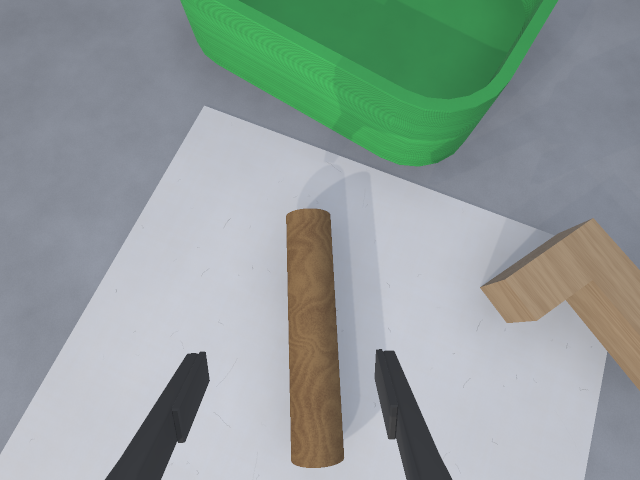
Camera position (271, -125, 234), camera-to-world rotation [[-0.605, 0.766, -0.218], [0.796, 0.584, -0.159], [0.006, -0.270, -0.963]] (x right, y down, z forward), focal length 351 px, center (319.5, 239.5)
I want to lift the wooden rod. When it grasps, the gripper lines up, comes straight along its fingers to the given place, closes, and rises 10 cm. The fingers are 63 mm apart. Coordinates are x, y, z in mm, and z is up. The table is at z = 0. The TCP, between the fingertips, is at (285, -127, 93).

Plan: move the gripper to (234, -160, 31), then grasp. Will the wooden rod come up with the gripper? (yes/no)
no

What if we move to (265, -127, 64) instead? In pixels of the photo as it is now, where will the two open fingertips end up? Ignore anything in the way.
(255, 325) and (389, 323)

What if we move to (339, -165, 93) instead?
(26, 424) and (202, 422)

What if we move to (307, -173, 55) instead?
(130, 338) and (259, 336)

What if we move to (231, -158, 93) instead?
(239, 212) and (387, 211)

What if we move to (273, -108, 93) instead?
(267, 371) and (434, 368)

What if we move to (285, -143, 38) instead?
(216, 339) and (334, 337)

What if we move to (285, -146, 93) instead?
(170, 333) and (333, 331)

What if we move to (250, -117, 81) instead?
(287, 309) and (434, 307)
